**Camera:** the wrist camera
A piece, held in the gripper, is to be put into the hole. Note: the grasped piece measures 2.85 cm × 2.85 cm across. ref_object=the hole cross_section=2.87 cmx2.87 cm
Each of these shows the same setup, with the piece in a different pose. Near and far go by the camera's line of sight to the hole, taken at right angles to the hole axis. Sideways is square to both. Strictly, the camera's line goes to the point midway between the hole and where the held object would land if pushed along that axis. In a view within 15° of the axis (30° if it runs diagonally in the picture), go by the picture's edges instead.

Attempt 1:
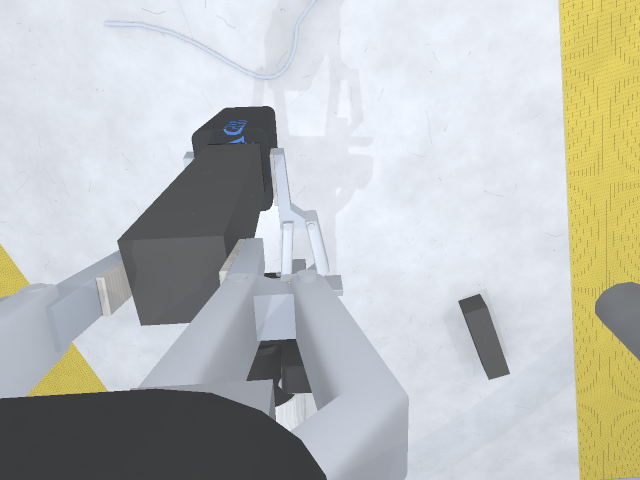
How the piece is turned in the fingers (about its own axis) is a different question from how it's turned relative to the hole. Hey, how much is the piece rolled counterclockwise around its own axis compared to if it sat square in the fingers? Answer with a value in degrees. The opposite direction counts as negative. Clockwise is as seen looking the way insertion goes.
0.0
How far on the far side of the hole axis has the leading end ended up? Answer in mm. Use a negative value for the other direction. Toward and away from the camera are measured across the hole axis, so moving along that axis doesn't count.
0.0
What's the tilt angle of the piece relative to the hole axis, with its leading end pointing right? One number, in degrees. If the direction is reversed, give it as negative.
0.0
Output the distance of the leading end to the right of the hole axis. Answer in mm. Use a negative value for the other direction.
0.0
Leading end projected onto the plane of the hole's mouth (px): (237, 168)

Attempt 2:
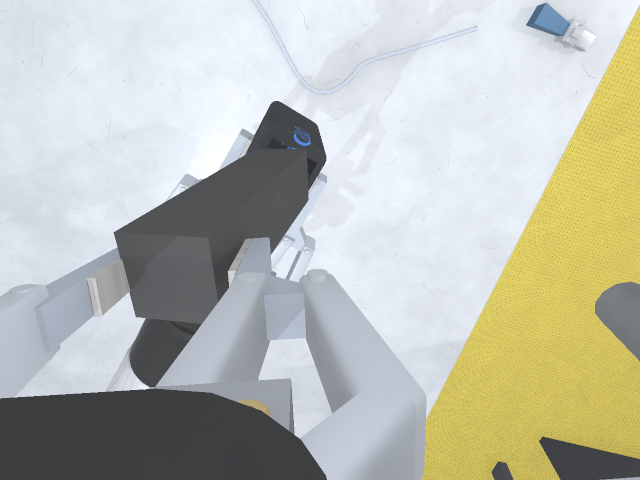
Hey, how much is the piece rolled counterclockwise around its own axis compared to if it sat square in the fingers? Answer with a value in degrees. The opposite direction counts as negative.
-0.2
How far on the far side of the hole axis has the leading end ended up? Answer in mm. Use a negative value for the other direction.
0.0
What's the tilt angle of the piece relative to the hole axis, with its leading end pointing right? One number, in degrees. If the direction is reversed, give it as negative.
14.2
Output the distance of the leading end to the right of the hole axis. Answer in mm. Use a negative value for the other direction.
0.1
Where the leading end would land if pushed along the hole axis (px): (283, 172)

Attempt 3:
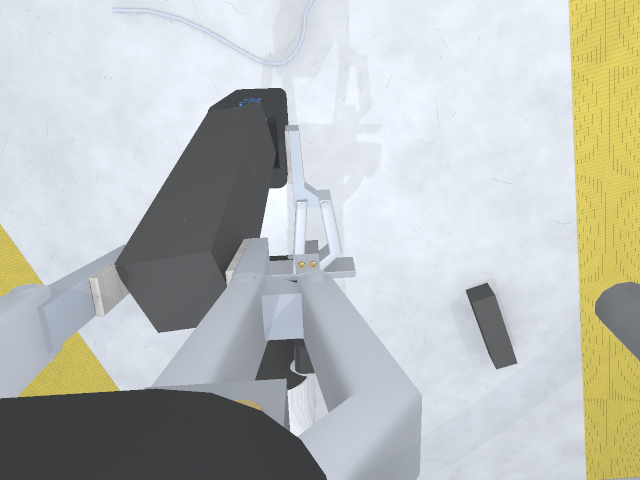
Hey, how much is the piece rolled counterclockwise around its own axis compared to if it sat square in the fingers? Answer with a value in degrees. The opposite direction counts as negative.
10.4
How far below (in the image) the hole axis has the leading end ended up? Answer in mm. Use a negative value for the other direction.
-8.1
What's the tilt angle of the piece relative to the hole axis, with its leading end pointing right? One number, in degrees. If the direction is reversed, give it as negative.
2.8
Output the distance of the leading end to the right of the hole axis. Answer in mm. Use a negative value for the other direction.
-3.4
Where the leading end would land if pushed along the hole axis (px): (245, 129)

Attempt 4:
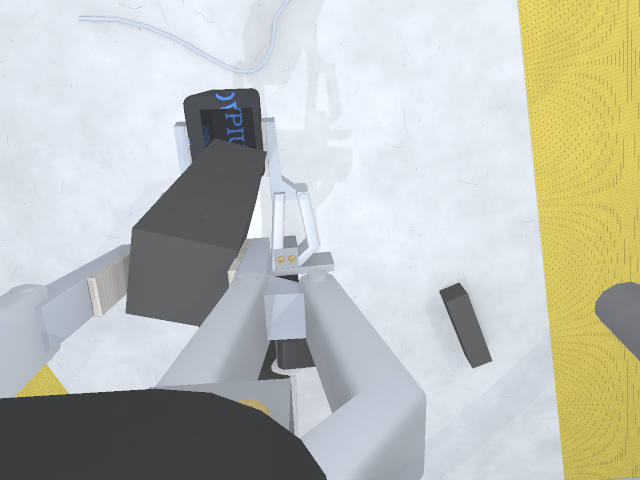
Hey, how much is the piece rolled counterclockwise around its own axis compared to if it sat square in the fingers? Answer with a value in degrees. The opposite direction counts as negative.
-16.9
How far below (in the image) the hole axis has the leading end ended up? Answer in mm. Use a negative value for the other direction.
17.4
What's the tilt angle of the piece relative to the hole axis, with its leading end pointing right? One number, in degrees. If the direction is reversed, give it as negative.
4.8
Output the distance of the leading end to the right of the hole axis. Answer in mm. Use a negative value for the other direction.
3.3
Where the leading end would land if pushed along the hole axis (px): (237, 165)

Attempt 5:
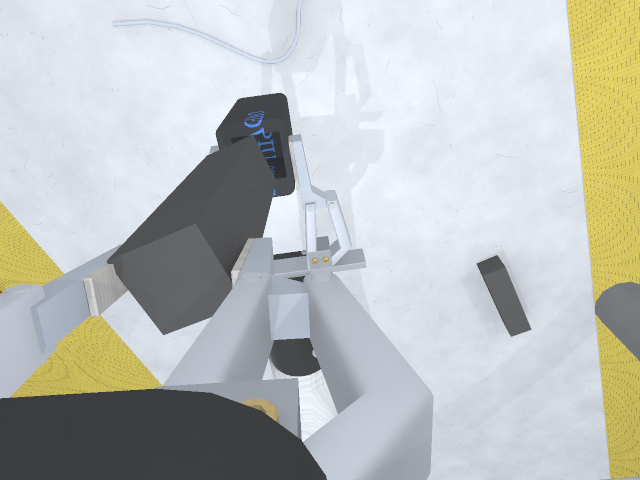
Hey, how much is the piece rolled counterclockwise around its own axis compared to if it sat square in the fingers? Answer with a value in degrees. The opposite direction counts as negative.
21.5
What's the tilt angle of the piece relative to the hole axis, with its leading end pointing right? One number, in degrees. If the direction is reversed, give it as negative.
3.1
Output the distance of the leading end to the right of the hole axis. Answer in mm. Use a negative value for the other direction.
-7.8
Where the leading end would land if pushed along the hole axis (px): (246, 157)

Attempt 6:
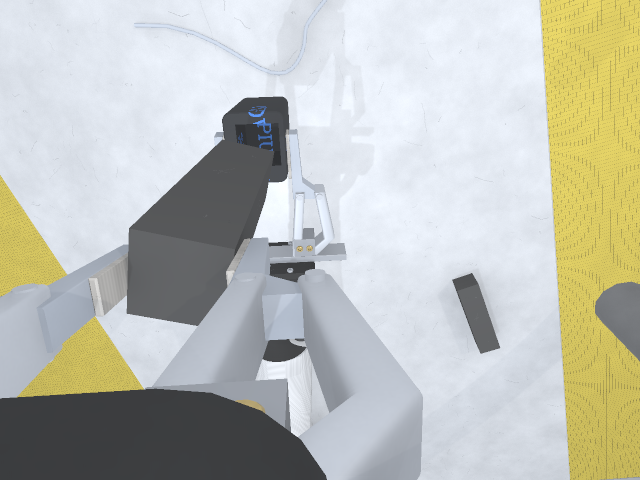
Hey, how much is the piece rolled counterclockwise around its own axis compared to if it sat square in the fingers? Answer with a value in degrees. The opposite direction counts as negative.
-14.8
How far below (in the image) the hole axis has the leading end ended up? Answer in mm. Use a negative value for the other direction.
2.1
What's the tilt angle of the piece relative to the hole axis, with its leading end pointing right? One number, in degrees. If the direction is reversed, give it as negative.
1.8
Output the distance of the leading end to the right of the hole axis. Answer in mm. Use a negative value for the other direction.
-2.9
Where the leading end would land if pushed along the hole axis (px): (254, 148)

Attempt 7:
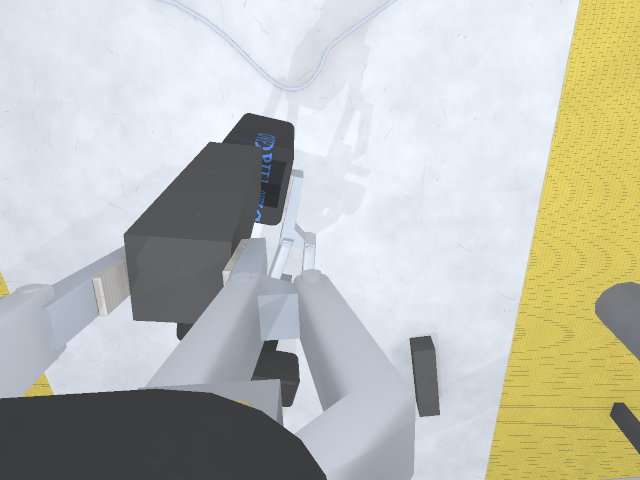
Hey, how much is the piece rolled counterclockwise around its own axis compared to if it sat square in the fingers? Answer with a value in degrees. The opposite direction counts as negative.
-8.0
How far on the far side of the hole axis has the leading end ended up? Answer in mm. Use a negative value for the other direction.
-3.2
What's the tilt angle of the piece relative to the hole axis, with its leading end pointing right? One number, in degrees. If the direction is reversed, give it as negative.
-0.2
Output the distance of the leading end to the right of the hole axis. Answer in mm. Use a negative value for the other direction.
-13.2
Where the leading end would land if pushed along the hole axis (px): (237, 166)

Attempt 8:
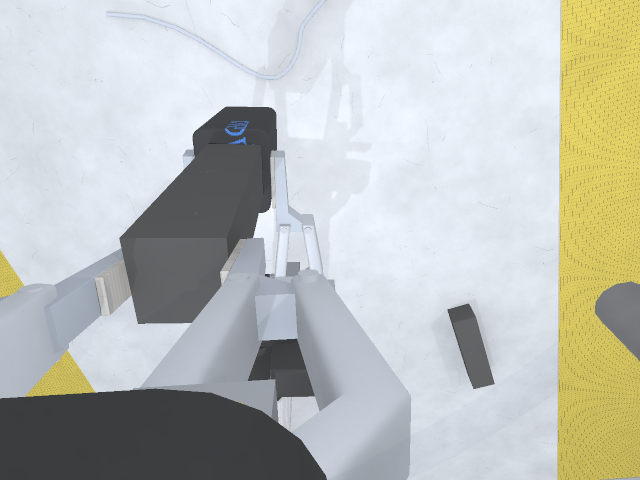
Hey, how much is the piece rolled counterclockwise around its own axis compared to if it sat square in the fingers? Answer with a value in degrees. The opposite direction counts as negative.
-3.1
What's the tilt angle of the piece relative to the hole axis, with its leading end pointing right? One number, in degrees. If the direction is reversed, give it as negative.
0.0
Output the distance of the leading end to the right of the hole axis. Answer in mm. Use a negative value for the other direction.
0.0
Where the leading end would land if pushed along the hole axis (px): (236, 169)
